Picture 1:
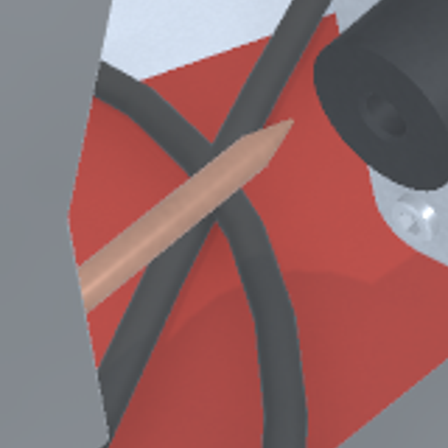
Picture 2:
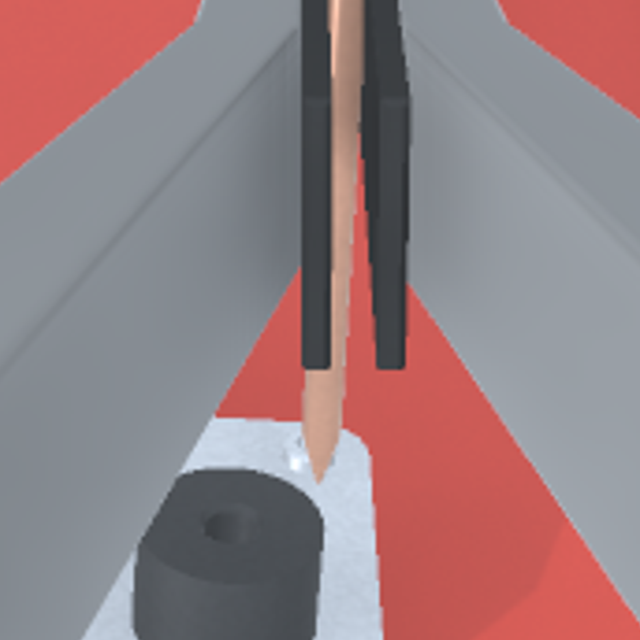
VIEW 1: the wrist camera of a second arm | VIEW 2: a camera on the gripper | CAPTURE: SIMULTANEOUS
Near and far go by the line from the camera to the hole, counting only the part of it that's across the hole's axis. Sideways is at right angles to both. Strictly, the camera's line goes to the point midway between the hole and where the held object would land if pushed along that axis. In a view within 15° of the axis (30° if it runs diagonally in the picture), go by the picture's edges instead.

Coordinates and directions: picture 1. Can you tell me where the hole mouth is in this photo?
(382, 118)
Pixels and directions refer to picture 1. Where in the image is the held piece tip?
(291, 121)
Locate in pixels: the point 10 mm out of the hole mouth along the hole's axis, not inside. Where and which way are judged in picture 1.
(296, 196)
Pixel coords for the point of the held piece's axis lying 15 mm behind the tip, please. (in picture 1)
(156, 230)
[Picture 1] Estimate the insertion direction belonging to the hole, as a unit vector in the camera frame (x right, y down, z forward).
[0.57, -0.57, 0.59]
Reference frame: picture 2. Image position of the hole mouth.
(231, 522)
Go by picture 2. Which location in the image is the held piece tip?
(318, 482)
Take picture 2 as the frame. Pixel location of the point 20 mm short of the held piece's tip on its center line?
(331, 252)
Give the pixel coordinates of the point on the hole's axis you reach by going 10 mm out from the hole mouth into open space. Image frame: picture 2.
(240, 404)
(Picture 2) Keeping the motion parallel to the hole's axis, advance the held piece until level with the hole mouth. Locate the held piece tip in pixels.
(314, 524)
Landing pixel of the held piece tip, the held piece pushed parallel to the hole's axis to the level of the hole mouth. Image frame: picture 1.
(322, 94)
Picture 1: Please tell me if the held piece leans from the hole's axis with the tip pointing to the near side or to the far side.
far side
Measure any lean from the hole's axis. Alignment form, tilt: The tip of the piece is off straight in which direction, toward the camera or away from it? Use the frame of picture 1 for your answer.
The tip is off straight by 4.7° away from the camera.
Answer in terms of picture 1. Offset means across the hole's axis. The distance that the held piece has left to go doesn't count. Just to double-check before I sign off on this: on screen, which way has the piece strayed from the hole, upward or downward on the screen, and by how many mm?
Upward, 5 mm
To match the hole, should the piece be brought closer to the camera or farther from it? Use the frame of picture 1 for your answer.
Closer
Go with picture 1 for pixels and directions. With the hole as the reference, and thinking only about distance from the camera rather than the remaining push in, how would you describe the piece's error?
Further from the camera than the target
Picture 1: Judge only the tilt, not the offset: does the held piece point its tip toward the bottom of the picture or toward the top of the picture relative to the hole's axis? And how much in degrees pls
1.8° down
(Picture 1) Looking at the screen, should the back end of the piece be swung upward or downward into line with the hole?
downward
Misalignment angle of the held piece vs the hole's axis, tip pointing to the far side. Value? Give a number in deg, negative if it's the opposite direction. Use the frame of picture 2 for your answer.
4.8
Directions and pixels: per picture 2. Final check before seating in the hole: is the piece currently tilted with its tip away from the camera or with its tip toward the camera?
It is tilted with its tip 4.8° away from the camera.
